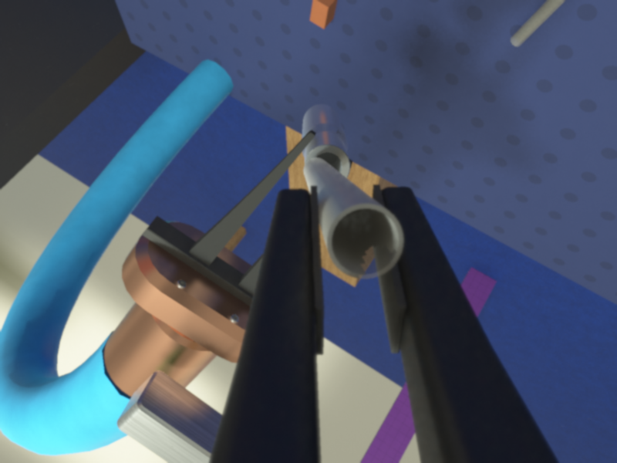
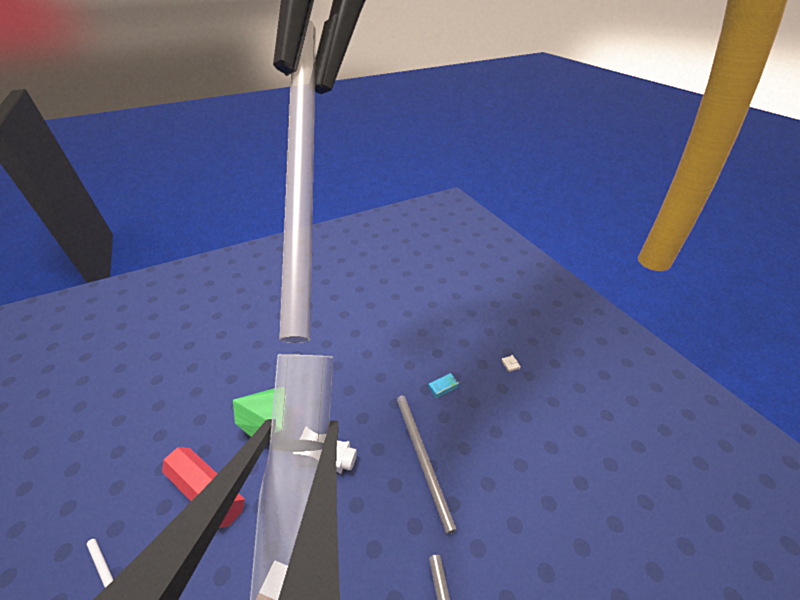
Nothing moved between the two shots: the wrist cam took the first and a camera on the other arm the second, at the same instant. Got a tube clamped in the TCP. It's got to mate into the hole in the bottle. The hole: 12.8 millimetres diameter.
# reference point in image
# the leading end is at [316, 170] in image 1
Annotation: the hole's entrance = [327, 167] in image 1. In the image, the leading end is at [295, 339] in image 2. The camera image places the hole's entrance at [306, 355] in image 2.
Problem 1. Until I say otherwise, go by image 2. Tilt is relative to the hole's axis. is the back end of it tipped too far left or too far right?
left

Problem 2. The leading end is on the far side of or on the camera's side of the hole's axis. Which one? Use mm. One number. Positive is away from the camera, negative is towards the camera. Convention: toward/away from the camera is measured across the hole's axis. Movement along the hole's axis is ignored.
-2.2

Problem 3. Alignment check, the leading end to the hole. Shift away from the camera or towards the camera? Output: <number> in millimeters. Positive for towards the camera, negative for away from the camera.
-2.2

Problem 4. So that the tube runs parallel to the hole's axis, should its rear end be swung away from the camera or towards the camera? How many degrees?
Towards, 9 deg

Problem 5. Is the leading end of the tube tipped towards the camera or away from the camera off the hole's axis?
Towards
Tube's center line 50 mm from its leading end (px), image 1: [323, 180]
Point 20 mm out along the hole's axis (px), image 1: [329, 178]
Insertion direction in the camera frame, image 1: [0.00, -0.35, 0.94]
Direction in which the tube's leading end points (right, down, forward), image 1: [-0.03, -0.19, 0.98]
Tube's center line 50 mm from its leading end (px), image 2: [298, 215]
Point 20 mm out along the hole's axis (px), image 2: [310, 300]
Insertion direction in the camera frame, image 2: [-0.03, 0.98, -0.18]
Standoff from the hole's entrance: 5.4 mm
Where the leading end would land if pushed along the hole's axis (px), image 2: [293, 354]
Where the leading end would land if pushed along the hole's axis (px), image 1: [316, 167]

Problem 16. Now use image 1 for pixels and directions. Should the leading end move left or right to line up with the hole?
Right
